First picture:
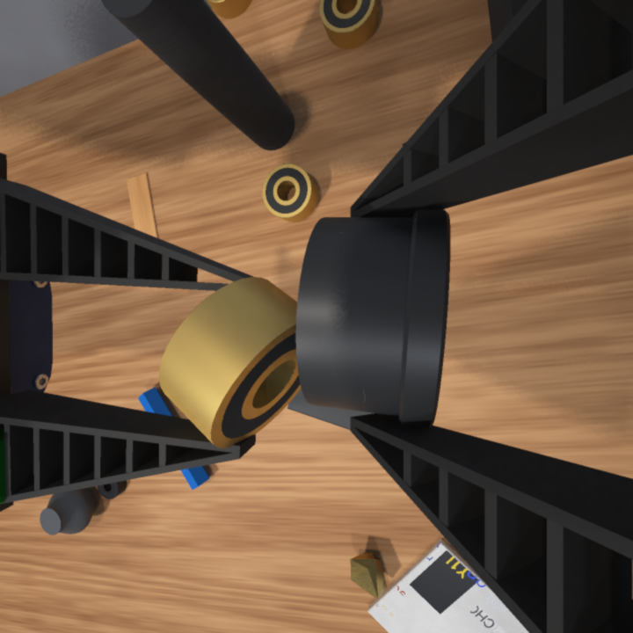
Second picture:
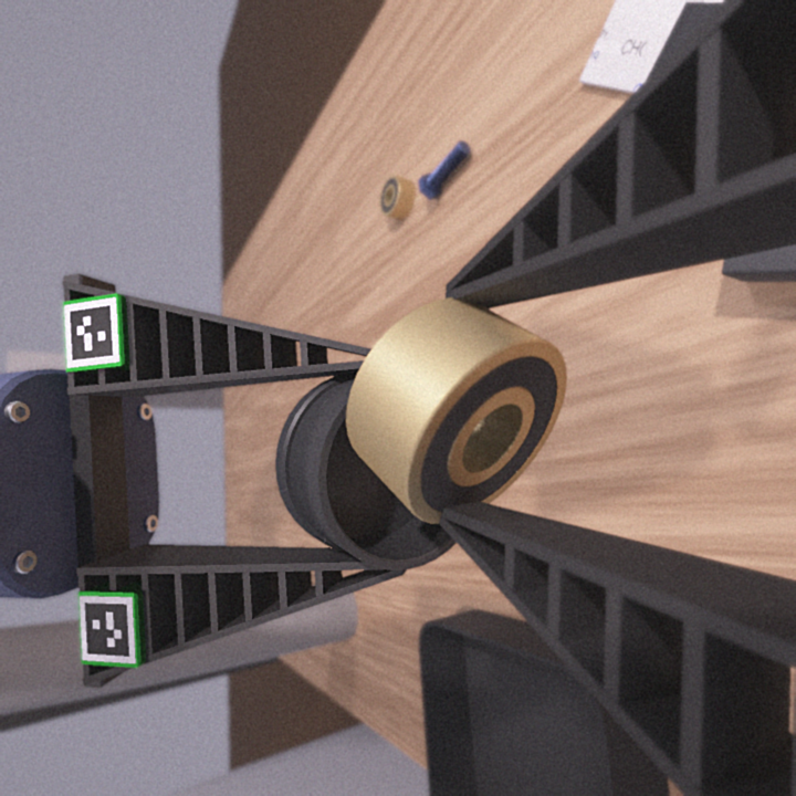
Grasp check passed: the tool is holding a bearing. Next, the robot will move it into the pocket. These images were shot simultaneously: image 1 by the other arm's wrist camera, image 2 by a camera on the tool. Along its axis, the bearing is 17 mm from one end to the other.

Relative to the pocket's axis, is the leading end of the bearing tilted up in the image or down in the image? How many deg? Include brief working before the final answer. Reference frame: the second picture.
Leading end at [428, 389]
10 mm back along its center line: [465, 417]
If it were straight, that would be at [461, 388]
The difference has a component of 27.7 px down in the image
At about 5.91 px/mm, that's 27.7 / 5.91 = 4.7 mm
Its tail end leans asin(4.7 / 10) = 28° that way, so its leading end points up in the image
So: up, 28 deg
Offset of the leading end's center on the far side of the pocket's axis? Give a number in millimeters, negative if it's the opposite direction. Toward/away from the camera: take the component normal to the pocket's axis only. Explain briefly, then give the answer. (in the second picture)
The second picture: leading end at [428, 389], pocket at [411, 471]
The first picture: leading end at [275, 384], pocket at [323, 312]
Let g be the gap along the axis, d the offset away from the second picture's camera, and s the offset downward in the second picture
s ≈ -16.2 mm
In the second picture it looks -0.4 mm out along the axis: 0.53 g + 0.84 d + 0.13 s = -0.4
In the first picture it looks 9.6 mm out along the axis: 0.97 g - 0.22 d + 0.03 s = 9.6
Solving: g = 9.5 mm, d = -4.0 mm
So: -4.0
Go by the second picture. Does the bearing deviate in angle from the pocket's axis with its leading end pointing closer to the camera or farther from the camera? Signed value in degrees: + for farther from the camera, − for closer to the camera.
-16
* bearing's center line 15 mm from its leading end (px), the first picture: [229, 344]
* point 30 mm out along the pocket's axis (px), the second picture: [514, 497]
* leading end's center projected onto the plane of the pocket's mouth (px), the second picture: [402, 389]
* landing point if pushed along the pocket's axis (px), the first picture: [316, 389]
